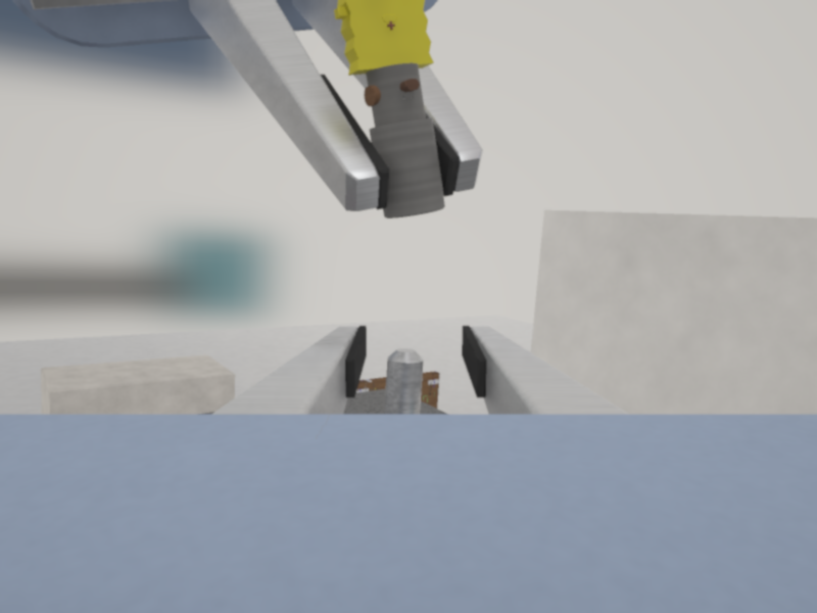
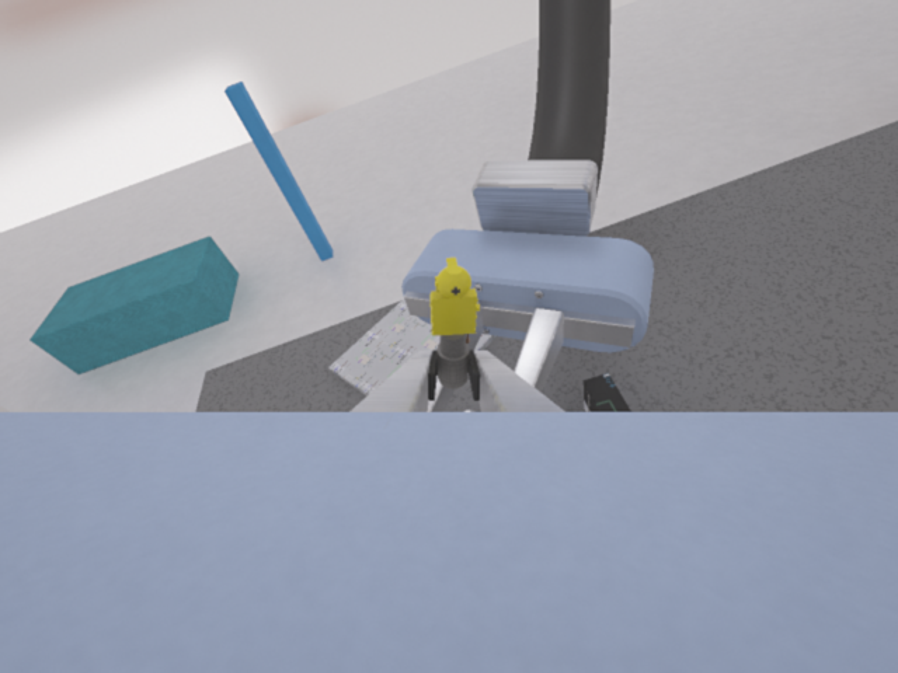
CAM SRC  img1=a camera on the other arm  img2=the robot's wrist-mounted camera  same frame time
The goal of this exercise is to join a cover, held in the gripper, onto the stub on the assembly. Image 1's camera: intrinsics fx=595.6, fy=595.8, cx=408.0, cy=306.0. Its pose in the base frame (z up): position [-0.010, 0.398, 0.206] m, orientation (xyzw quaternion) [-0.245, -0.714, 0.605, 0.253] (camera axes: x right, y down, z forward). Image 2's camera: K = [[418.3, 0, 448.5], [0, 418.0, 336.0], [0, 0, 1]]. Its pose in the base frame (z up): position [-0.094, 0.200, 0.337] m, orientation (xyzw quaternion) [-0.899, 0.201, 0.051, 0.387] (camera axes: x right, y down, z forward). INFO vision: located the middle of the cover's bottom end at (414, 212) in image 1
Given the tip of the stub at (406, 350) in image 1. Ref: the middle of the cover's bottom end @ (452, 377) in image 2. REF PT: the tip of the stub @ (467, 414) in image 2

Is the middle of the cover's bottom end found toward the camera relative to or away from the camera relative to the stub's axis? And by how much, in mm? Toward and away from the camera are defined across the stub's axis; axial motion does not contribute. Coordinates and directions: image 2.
0.0 mm
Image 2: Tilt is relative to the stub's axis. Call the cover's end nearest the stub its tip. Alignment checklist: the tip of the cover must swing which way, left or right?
right
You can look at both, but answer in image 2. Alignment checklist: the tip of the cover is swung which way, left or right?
left
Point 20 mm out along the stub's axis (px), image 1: (412, 250)
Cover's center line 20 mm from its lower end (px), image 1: (397, 106)
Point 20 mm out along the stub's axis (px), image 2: (457, 388)
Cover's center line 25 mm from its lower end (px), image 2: (453, 333)
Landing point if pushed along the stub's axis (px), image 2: (467, 414)
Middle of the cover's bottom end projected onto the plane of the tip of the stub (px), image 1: (405, 350)
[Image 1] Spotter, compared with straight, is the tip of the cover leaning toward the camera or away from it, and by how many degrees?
Away from the camera, 6°
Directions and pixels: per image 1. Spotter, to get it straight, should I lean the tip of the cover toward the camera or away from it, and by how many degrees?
Toward the camera, 6°
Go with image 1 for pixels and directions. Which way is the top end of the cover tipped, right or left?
It's tipped left.
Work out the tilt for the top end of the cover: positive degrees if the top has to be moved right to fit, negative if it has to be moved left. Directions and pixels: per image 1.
+13°
